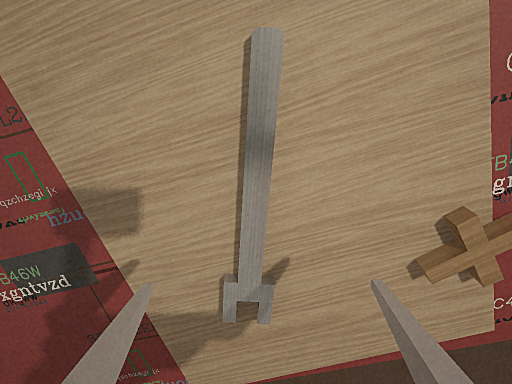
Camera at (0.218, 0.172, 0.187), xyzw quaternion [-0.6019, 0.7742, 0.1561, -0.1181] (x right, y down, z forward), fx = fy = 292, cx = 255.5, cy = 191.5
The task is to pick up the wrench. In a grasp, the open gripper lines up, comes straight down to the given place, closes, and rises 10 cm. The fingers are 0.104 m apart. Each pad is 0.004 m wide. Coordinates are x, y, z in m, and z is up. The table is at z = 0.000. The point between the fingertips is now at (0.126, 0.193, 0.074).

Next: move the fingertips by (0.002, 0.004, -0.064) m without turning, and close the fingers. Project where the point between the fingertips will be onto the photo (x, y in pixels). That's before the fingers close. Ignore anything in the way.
(254, 219)

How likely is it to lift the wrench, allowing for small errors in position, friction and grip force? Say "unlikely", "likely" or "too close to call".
too close to call

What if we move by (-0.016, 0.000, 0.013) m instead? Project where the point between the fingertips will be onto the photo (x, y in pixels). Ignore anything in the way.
(270, 330)

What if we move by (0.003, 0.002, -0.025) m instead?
(255, 249)

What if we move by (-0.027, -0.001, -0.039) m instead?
(272, 274)

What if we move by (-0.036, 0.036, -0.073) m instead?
(225, 265)

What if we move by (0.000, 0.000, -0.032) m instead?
(261, 246)

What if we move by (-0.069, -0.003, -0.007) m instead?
(295, 365)

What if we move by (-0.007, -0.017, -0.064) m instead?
(287, 223)
